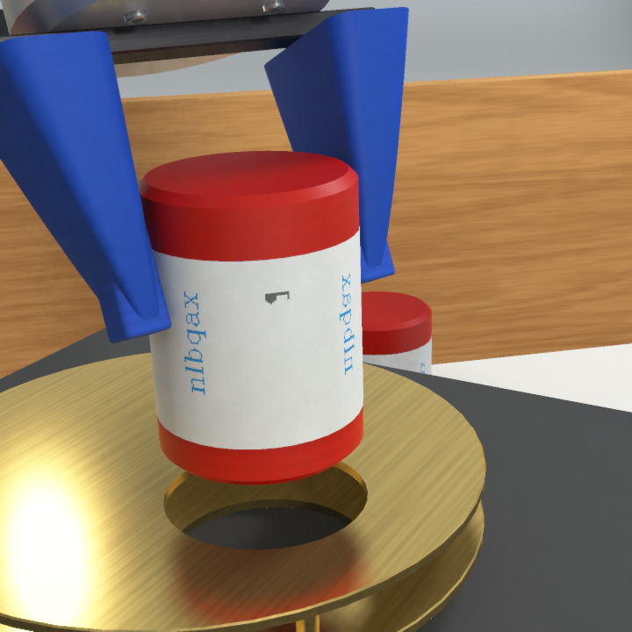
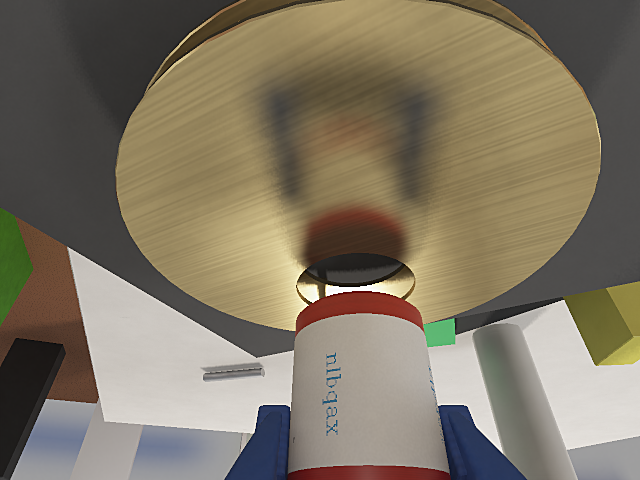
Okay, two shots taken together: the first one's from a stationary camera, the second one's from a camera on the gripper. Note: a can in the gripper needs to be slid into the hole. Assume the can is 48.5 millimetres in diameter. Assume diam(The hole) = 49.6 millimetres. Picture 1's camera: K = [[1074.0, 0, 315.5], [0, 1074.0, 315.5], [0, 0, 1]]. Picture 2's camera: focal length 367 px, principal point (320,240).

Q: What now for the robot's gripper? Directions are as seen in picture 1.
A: It's lined up and straight, so slide it straight in.
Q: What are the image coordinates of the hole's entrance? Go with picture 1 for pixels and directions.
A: (265,494)
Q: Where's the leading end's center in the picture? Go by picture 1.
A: (262,439)
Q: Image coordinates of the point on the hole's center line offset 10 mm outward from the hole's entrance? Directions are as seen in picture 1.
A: (264,457)
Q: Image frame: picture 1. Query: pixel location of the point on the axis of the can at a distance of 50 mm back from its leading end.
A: (250,237)
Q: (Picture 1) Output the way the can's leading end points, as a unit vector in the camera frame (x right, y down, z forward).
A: [0.04, 0.94, 0.34]
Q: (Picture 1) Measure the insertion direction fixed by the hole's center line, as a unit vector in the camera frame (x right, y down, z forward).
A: [0.03, 0.94, 0.34]
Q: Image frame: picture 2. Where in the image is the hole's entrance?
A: (355,288)
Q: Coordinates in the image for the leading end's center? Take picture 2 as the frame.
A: (357,319)
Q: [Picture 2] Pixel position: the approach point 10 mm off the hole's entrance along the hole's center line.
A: (356,309)
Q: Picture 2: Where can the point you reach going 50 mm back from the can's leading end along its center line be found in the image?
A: (366,469)
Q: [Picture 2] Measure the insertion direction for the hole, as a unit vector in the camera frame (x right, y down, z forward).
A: [0.00, -0.78, 0.62]
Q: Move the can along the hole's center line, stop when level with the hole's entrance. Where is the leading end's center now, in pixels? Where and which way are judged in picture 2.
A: (355,287)
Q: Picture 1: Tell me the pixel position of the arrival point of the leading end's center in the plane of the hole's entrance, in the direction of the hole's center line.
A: (265,493)
